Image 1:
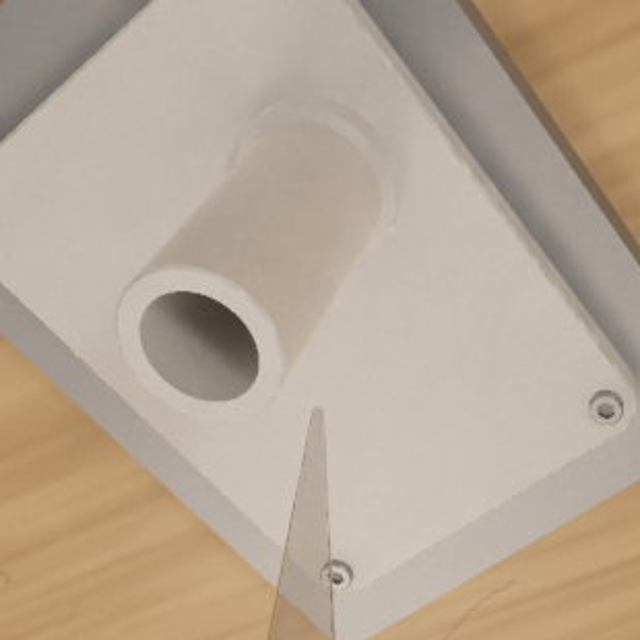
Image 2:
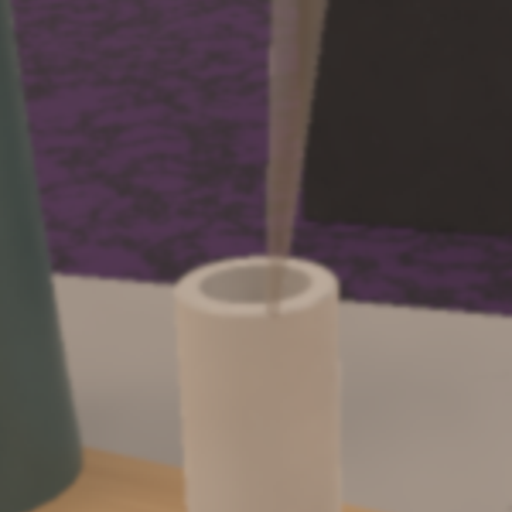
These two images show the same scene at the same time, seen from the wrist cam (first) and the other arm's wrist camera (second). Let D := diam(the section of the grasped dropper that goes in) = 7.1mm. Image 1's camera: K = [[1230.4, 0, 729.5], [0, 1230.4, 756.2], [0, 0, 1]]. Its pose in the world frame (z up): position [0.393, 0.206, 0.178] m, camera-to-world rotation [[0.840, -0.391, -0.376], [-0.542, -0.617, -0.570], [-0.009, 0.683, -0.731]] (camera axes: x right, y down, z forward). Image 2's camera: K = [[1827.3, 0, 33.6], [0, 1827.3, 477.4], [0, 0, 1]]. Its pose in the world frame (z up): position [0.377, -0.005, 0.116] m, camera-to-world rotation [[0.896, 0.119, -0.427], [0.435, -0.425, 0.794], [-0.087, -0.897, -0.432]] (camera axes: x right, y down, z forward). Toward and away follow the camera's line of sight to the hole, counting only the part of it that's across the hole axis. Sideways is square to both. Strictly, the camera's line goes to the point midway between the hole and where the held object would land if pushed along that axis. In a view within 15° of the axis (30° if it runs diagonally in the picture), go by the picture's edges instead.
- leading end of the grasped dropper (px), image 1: (318,412)
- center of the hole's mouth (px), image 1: (199,348)
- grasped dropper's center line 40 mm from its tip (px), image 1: (303,619)
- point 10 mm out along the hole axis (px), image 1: (170,388)
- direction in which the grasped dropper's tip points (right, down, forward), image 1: [-0.20, -0.69, 0.69]
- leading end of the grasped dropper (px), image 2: (273,313)
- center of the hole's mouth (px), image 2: (255,283)
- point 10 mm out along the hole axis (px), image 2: (252,202)
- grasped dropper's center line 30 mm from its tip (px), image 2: (293,58)
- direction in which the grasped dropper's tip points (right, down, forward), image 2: [0.01, 0.80, 0.60]
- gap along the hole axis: 1.6 mm
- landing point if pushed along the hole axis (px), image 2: (273,327)
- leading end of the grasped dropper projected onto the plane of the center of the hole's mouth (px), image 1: (321,405)

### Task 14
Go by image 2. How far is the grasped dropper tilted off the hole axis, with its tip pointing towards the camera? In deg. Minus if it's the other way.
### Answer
-11

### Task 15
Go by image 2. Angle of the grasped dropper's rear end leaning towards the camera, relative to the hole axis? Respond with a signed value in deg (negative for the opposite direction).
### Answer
11

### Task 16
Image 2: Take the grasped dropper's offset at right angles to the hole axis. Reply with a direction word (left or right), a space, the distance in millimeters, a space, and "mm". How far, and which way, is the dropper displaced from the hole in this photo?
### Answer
right 1.9 mm

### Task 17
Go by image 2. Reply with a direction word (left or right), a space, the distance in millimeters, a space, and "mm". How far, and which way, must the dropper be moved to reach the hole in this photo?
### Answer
left 1.9 mm

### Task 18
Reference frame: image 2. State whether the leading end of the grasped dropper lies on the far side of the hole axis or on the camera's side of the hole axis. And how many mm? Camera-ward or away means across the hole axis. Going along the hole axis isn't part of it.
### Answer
camera's side, 14.3 mm

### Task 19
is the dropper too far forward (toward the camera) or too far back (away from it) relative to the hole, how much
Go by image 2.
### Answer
too far forward, 14.3 mm

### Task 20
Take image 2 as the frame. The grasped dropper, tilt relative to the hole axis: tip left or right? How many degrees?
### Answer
left, 5°

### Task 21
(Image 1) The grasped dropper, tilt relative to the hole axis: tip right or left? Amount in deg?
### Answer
left, 10°
